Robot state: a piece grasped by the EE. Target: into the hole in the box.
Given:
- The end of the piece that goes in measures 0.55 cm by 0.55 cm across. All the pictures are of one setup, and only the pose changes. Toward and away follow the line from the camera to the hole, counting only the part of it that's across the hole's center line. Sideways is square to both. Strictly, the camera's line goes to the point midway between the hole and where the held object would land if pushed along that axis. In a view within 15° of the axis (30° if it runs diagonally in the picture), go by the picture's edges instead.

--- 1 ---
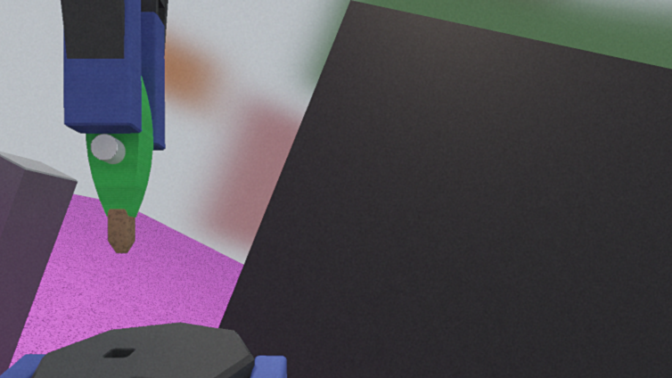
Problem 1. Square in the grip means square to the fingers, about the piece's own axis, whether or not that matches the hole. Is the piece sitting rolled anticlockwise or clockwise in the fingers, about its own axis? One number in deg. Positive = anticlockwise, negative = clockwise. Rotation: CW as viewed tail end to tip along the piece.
0

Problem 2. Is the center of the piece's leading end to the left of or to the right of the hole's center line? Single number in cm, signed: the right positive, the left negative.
0.18

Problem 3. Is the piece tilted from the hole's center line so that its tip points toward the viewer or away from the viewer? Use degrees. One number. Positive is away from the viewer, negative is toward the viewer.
-8

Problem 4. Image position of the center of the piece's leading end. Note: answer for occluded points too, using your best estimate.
(121, 253)

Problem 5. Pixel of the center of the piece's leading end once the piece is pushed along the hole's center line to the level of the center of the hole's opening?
(126, 342)

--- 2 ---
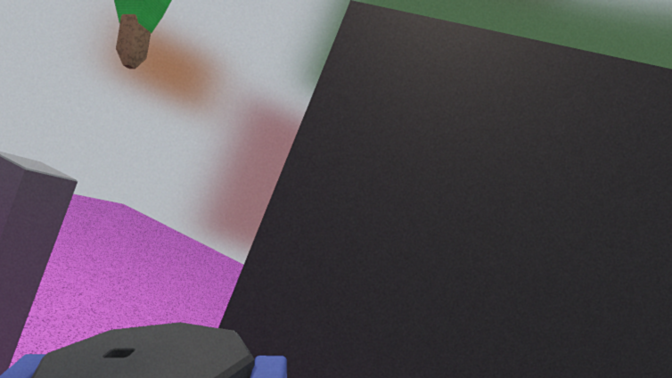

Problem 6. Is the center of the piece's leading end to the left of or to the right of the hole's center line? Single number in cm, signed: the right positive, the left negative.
0.53

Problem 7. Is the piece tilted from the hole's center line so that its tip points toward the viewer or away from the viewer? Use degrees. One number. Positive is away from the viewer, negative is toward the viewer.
-4

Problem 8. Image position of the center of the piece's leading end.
(129, 67)

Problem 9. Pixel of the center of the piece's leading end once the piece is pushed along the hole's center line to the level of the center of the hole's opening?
(141, 345)

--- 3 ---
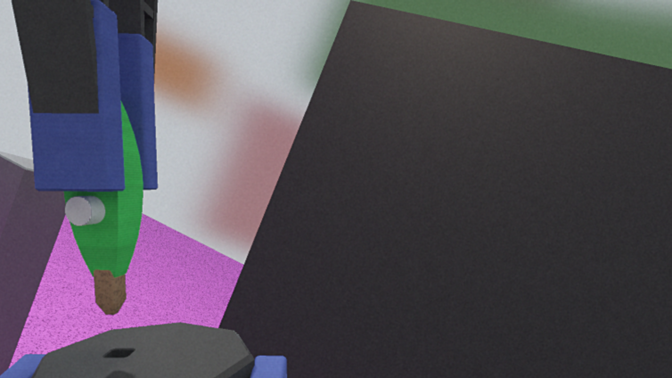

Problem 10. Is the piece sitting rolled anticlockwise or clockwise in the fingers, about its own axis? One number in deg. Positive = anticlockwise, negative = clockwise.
-8

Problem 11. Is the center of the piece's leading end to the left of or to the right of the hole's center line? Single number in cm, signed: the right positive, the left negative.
-0.12

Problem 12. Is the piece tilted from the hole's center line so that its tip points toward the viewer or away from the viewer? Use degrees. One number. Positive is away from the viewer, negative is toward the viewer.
0

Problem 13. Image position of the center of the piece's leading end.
(111, 313)

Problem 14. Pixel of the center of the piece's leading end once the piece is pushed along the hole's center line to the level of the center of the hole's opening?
(114, 355)
